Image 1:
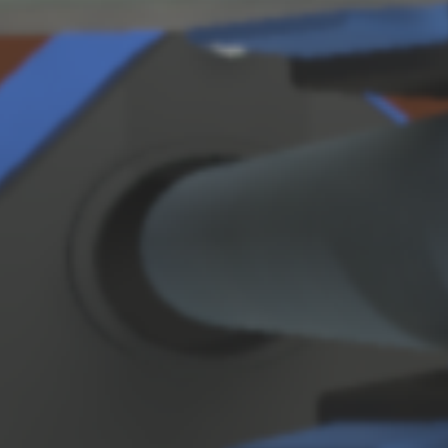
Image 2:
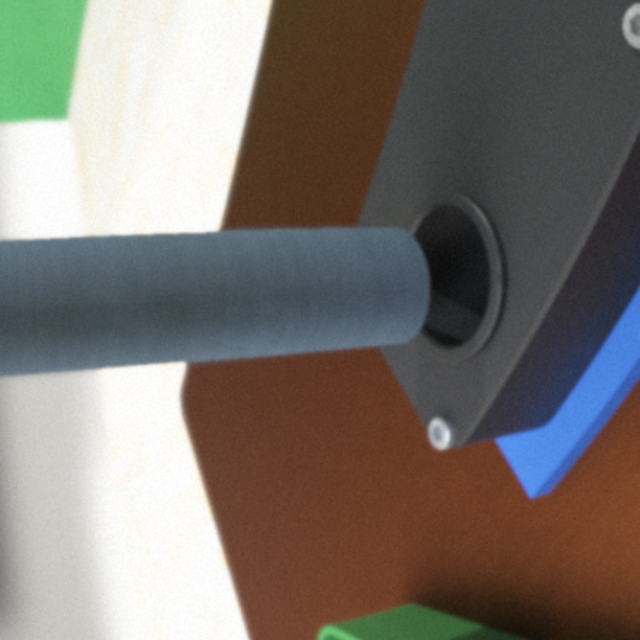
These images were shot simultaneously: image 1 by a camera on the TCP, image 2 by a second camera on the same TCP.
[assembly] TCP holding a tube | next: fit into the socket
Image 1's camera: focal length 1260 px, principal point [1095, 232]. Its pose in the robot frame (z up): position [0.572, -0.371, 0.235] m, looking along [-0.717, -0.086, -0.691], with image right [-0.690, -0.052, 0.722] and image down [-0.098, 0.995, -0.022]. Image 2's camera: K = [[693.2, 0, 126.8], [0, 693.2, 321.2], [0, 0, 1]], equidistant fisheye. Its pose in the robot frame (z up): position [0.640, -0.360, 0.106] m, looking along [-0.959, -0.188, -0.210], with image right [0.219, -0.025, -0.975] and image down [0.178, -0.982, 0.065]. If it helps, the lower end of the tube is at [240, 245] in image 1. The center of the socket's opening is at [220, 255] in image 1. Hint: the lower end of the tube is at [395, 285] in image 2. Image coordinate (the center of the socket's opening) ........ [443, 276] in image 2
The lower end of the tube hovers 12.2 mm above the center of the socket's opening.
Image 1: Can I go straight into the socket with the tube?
Yes. It's lined up and straight, so slide it straight in.

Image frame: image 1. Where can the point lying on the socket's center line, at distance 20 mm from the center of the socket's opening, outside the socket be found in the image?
[256, 254]

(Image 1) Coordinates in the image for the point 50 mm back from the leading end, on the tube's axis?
[354, 239]

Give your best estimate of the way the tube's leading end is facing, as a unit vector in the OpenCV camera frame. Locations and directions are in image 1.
[-0.72, 0.02, 0.69]

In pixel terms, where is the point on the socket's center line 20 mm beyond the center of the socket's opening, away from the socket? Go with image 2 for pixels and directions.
[361, 280]

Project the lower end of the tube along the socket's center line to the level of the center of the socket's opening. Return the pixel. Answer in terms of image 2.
[443, 282]

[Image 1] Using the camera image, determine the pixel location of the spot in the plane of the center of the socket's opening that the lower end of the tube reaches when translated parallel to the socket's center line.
[218, 247]
